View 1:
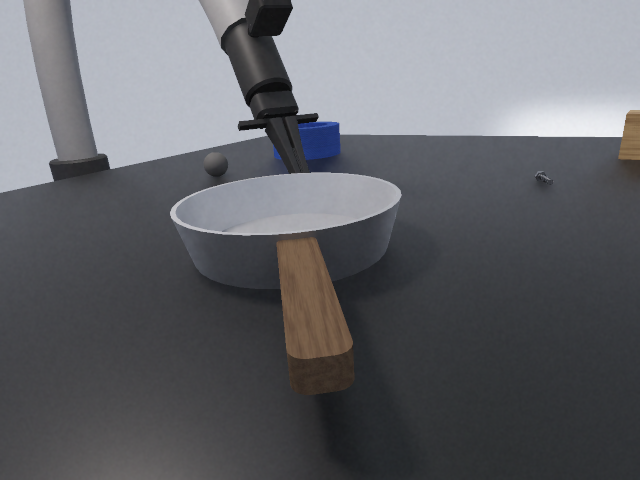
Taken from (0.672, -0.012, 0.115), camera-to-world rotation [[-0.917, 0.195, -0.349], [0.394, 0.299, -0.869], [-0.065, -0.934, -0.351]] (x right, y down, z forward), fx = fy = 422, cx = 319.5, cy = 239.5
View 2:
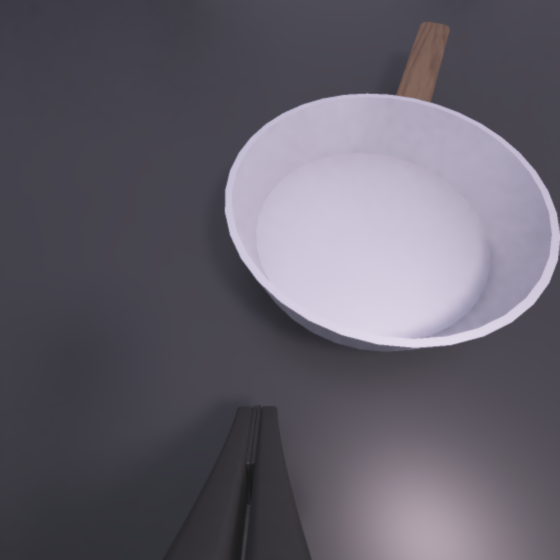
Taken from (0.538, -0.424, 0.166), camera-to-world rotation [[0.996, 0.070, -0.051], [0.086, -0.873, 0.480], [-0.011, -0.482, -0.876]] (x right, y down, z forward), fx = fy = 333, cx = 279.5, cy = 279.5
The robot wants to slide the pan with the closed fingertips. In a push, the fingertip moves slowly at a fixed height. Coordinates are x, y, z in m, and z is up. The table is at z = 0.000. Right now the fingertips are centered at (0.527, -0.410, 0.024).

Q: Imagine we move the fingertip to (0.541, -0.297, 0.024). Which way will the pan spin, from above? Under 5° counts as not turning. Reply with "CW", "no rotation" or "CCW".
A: CW
